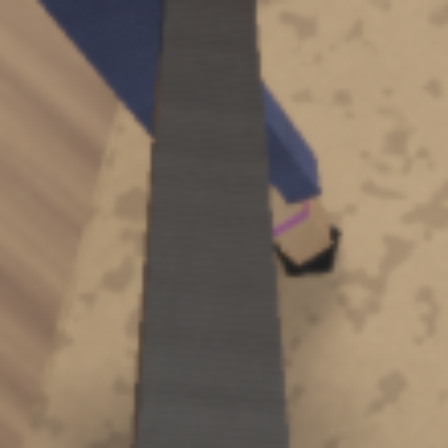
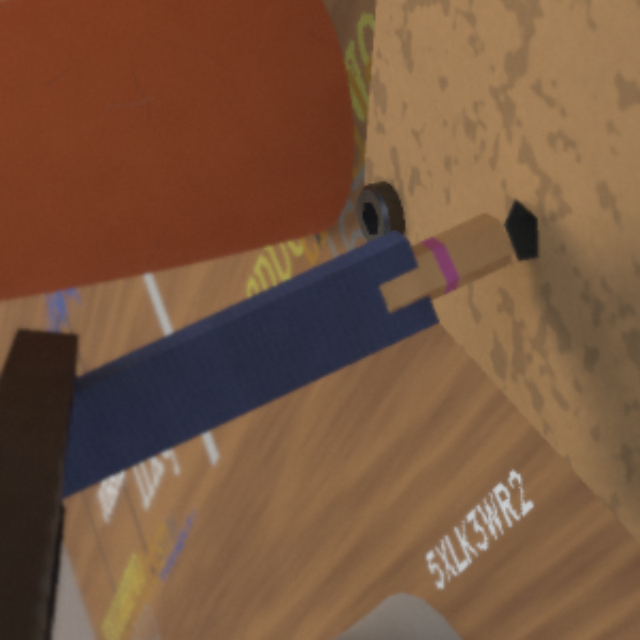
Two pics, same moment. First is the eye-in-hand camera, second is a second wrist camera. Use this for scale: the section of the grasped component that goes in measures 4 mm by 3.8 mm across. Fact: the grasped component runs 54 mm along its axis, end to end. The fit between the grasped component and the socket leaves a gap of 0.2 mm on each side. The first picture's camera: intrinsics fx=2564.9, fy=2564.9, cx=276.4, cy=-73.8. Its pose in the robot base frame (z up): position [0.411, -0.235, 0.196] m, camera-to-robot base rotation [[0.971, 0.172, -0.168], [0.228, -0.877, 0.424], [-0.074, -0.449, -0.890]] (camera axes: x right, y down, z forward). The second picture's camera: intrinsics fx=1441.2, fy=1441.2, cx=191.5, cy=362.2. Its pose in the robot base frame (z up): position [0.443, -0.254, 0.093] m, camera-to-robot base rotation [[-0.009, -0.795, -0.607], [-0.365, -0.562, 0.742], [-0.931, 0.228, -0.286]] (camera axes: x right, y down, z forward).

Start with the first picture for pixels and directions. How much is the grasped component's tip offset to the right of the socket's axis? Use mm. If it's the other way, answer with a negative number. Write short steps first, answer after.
Tip at (304,235), socket at (307,245)
Gap along the axis ≈ 1.7 mm
Pushed straight in, it lands at (306,245)
Its miss has a component of 0.4 px to the left
Scale that way ≈ 15.69 px/mm
Offset = 0.4 / 15.69 = 0.0 mm
So: 0.0
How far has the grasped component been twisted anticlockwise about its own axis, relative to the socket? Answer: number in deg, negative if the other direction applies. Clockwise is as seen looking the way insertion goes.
22
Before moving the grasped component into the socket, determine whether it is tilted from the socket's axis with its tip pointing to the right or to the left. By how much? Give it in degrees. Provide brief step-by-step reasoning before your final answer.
Tip at (304,235)
20 mm back along its center line: (185,81)
If it were straight, that would be at (281,113)
The difference has a component of 89.2 px to the left
At about 17.66 px/mm, that's 89.2 / 17.66 = 5.1 mm
Its back end leans asin(5.1 / 20) = 15° that way, so its tip points to the right
So: 15 degrees right
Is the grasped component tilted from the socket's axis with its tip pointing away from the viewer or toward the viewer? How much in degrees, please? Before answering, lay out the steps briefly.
Tip at (304,235)
20 mm back along its center line: (185,81)
If it were straight, that would be at (281,113)
The difference has a component of 56.5 px away from the viewer
At about 16.22 px/mm, that's 56.5 / 16.22 = 3.5 mm
Its back end leans asin(3.5 / 20) = 10° that way, so its tip points toward the viewer
So: 10 degrees toward
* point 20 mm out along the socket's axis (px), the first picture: (284,126)
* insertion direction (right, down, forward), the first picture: [0.07, 0.45, 0.89]
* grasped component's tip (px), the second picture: (500,237)
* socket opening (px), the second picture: (522,232)
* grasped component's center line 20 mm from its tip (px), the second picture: (238,359)
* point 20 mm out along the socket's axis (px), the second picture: (258,293)
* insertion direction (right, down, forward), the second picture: [0.93, -0.23, 0.29]
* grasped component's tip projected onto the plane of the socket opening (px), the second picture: (522,232)
